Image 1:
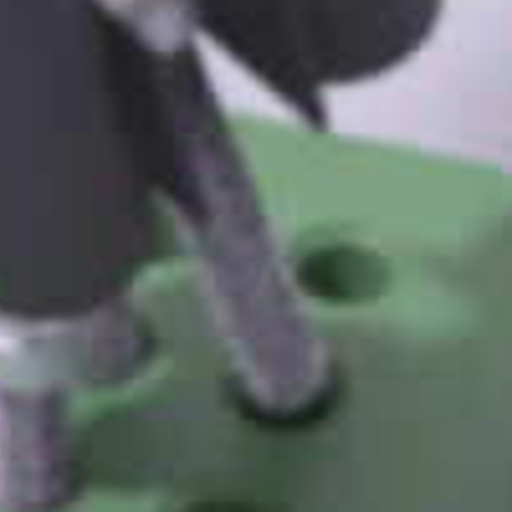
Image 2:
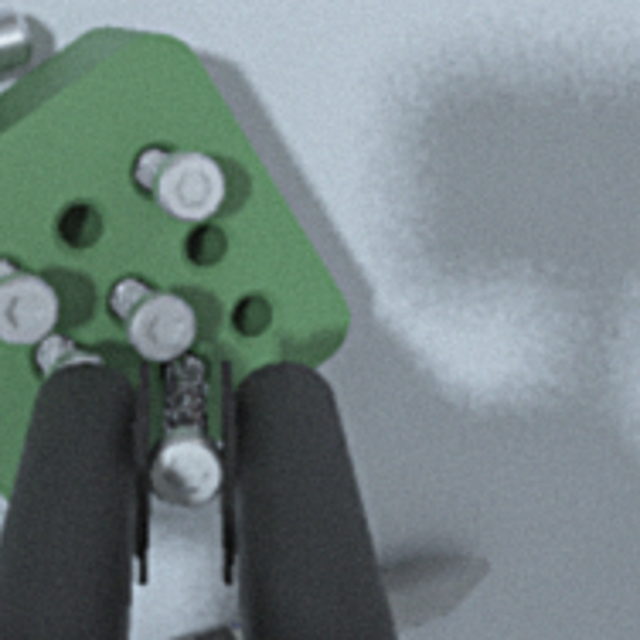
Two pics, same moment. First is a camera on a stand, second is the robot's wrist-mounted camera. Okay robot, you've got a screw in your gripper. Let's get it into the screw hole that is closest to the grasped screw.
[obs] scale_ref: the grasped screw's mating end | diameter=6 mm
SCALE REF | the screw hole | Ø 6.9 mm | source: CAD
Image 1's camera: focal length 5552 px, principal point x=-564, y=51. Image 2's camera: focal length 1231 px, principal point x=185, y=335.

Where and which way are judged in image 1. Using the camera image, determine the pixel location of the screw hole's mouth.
x=284, y=388
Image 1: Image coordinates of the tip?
x=285, y=377
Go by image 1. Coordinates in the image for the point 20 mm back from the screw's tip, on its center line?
x=213, y=199
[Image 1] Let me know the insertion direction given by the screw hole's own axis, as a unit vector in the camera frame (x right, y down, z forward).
[0.08, 0.78, 0.62]
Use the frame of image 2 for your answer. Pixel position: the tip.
x=185, y=374
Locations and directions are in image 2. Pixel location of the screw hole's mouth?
x=183, y=372
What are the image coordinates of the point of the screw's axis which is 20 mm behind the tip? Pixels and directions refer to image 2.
x=185, y=413
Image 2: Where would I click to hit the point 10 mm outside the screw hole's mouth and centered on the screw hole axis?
x=203, y=391
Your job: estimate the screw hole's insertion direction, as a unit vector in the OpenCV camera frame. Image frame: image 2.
[-0.30, -0.26, 0.92]
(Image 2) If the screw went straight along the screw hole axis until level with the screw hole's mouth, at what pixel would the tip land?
x=183, y=372
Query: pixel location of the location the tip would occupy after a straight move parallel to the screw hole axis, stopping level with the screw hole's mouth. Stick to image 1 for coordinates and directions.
x=285, y=388
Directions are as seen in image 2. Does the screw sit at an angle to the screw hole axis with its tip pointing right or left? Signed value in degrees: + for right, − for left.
+17
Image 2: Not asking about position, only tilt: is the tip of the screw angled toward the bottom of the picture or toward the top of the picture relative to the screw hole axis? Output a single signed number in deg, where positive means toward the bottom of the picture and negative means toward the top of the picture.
+2
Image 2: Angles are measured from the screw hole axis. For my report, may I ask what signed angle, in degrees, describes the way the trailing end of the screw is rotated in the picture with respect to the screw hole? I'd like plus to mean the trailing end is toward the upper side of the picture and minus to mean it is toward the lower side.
+2°
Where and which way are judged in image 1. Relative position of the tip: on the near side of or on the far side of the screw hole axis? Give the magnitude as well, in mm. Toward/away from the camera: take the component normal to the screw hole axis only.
0 mm
